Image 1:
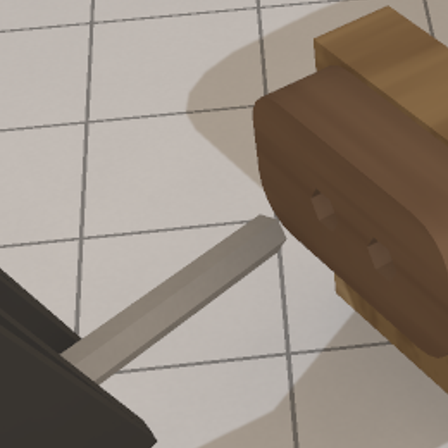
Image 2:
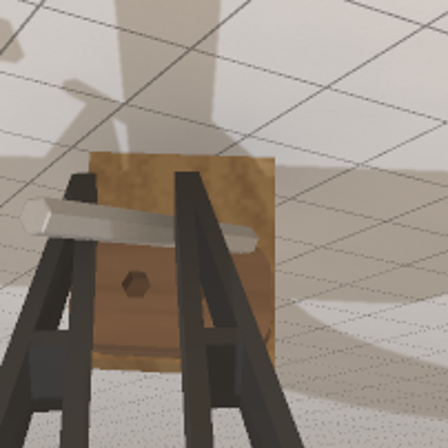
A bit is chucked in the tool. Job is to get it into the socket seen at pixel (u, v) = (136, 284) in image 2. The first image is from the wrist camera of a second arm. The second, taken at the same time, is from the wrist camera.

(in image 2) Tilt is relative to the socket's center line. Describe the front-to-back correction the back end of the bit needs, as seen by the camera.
Leaning away from the camera

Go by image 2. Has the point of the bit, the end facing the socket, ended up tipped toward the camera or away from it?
Away from it

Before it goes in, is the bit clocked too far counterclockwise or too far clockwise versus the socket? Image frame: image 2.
counterclockwise

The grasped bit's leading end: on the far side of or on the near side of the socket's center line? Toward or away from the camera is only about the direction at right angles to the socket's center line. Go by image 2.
far side

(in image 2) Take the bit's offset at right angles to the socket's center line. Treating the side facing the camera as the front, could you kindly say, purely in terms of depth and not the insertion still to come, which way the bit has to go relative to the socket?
Toward the front

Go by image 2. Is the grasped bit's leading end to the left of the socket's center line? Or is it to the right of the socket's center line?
right

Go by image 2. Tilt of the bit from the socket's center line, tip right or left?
right

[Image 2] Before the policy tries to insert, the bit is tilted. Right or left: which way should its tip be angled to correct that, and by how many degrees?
Left, 26 degrees
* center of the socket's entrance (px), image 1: x=381, y=259
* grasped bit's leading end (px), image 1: x=270, y=232
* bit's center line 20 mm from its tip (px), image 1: x=160, y=311
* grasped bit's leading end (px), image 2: x=246, y=240
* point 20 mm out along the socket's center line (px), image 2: x=122, y=250
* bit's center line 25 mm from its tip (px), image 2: x=179, y=232
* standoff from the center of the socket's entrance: 1.9 mm
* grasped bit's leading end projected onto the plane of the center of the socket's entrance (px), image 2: x=246, y=243
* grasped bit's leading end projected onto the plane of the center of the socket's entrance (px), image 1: x=284, y=225
